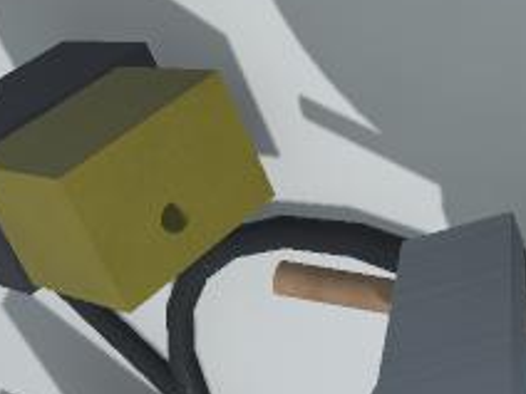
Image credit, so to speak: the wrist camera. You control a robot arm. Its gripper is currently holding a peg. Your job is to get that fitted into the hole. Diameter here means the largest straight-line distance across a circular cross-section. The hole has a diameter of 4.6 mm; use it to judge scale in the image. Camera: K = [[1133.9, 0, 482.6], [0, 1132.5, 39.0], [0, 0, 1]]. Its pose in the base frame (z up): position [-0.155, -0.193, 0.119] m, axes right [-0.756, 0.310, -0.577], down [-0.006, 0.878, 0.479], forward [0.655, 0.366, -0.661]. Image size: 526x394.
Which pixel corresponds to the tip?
(280, 277)

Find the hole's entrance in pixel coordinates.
(175, 217)

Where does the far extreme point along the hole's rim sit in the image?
(188, 220)

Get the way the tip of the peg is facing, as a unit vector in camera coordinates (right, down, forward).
[-0.97, -0.11, 0.23]

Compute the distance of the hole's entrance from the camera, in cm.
16.5 cm

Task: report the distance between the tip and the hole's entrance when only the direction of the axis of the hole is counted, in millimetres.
22

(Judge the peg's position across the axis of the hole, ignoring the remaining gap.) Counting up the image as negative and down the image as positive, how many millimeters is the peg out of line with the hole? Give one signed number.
+5 mm

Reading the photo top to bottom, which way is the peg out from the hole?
Toward the bottom

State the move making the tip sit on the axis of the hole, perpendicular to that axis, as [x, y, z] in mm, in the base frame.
[0.0, -4.9, -2.0]

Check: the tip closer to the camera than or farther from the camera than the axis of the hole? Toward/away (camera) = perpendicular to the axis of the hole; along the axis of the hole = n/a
farther

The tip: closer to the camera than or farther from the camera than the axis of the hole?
farther

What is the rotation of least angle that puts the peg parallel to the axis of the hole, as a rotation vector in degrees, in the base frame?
[0, 21, 19]

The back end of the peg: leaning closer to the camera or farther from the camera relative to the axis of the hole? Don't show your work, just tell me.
farther

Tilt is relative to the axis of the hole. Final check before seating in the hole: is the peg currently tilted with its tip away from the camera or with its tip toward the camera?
It is tilted with its tip 28° toward the camera.

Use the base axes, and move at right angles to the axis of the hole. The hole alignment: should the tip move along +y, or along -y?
-y
